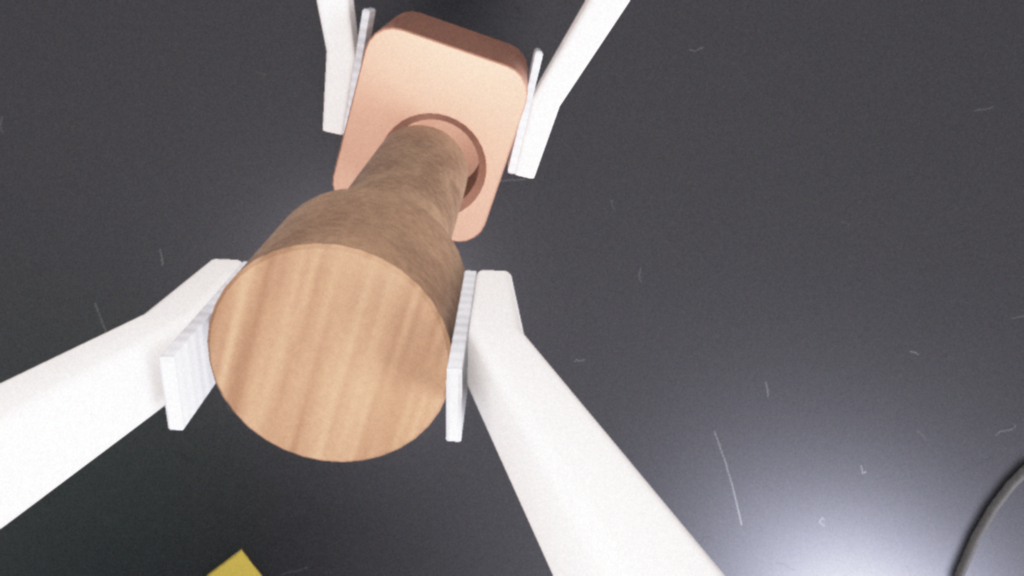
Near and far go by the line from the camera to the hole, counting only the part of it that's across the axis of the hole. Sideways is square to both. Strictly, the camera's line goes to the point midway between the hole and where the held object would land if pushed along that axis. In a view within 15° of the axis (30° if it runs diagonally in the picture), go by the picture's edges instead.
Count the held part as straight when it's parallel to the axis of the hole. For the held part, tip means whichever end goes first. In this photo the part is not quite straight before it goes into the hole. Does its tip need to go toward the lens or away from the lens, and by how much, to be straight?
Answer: Toward the lens, 1.6°
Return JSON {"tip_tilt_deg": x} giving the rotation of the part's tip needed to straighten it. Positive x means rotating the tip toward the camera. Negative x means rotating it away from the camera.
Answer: {"tip_tilt_deg": 1.6}
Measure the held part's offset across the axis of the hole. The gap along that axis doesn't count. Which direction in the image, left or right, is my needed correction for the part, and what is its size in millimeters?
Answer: Right, 2.2 mm
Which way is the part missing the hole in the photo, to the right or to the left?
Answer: It's missing it to the left.
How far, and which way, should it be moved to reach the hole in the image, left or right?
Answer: 2.2 mm right
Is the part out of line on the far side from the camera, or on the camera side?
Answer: On the camera side, 0.8 mm.
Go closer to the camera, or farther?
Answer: Farther.
